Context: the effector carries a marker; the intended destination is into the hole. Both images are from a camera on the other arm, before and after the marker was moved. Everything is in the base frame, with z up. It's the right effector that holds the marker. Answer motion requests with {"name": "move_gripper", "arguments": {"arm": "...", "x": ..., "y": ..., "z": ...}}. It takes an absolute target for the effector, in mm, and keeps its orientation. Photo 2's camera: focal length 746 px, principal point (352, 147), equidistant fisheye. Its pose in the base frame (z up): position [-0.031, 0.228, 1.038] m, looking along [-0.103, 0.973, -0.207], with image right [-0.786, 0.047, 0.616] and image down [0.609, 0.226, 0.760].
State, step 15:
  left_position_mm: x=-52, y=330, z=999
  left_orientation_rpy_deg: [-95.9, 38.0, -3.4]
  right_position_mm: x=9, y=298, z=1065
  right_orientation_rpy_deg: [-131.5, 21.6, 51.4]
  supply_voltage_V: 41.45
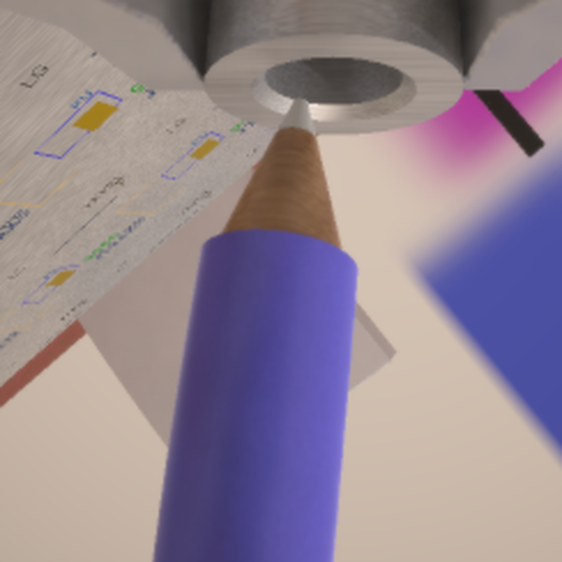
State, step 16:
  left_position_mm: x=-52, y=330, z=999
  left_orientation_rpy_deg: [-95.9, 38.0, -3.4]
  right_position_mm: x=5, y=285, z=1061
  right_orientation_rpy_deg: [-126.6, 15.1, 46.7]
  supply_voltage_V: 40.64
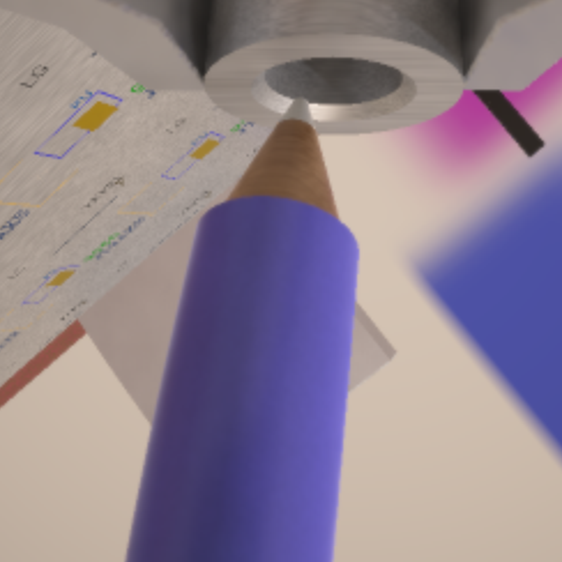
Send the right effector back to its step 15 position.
{"name": "move_gripper", "arguments": {"arm": "right", "x": 9, "y": 298, "z": 1065}}
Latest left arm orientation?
[-95.9, 38.0, -3.4]
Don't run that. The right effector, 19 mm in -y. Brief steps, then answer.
Now at x=5, y=285, z=1061
Move by x=0, y=-19, z=0
x: 5 + 0 = 5
y: 285 - 19 = 266
z: 1061 + 0 = 1061
Answer: {"name": "move_gripper", "arguments": {"arm": "right", "x": 5, "y": 266, "z": 1061}}
